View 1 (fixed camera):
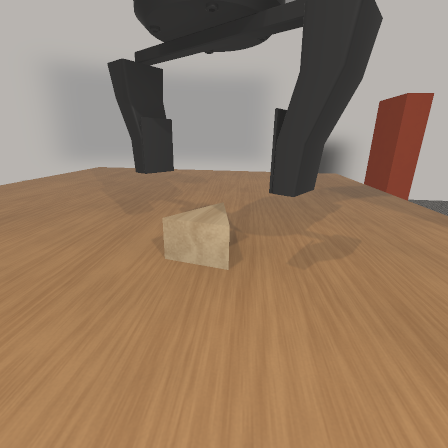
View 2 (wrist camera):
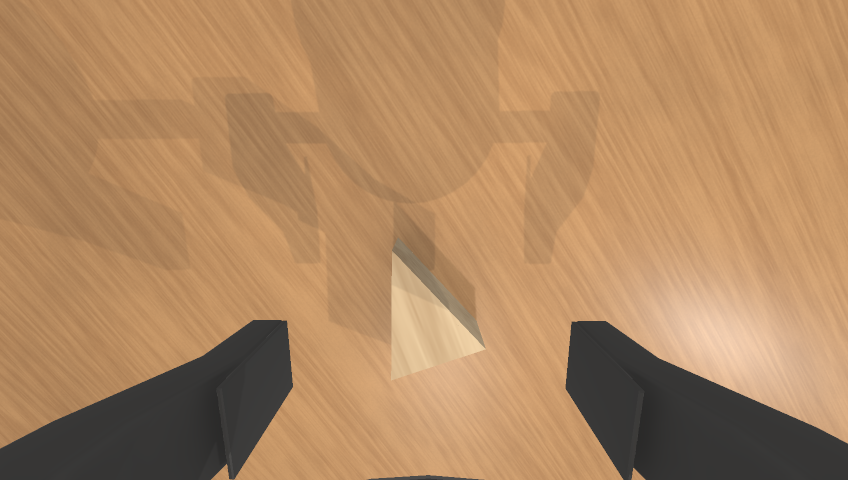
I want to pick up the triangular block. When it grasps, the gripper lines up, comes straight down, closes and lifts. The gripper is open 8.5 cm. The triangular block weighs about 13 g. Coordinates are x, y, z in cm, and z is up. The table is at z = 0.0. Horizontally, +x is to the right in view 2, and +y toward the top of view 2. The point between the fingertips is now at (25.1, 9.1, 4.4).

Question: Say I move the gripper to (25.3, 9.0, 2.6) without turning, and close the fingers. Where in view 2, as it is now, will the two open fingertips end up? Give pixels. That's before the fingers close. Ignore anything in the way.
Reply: (317, 328) and (553, 329)

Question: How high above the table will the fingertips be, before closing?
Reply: 2.6 cm

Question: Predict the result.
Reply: A finger catches its edge, and pushes it aside.

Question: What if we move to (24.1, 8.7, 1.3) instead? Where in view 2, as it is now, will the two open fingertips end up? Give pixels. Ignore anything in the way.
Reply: (297, 321) and (508, 322)
